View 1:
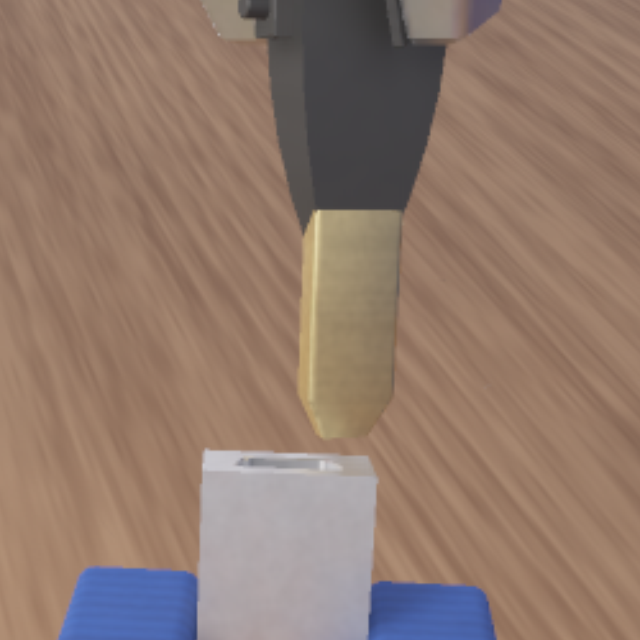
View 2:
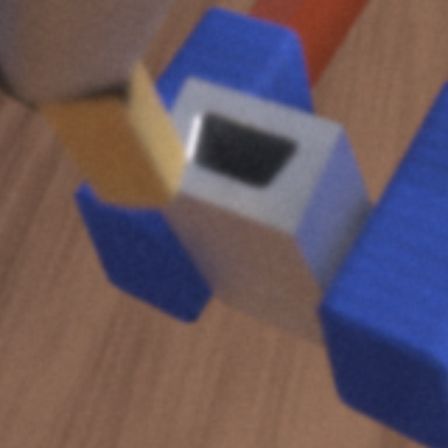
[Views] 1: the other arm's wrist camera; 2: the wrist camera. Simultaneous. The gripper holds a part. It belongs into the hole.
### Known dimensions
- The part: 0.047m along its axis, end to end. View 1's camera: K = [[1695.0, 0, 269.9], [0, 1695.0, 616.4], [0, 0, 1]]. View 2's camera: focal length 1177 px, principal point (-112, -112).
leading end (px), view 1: (339, 435)
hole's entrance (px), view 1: (287, 462)
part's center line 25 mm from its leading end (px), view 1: (355, 80)
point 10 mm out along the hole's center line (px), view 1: (294, 319)
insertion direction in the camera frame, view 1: [-0.04, 0.97, 0.25]
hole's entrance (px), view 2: (237, 150)
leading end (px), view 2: (148, 195)
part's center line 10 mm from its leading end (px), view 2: (106, 125)
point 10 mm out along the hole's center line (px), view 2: (201, 78)
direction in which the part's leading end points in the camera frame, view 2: [0.42, 0.63, 0.65]
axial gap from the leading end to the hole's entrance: 1.2 mm
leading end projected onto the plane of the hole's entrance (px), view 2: (153, 203)
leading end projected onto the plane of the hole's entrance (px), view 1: (338, 451)
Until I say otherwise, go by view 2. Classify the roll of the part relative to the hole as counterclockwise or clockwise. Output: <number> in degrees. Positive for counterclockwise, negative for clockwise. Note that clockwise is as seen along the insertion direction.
24
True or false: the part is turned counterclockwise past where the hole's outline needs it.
True
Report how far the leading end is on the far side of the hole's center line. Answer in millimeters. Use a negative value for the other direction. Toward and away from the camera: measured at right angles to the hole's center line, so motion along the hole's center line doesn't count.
-0.6
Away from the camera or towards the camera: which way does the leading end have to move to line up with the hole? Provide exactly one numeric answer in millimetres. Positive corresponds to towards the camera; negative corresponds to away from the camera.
-0.6
